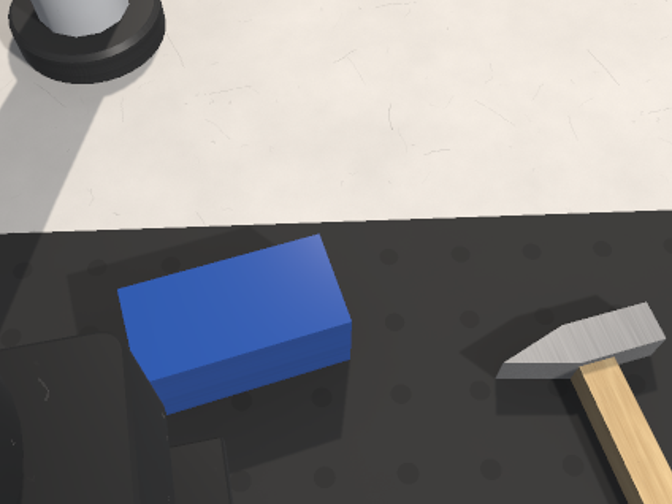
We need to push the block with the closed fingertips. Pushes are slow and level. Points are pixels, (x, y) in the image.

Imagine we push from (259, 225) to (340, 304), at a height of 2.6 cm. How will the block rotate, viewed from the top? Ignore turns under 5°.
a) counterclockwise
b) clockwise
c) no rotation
b
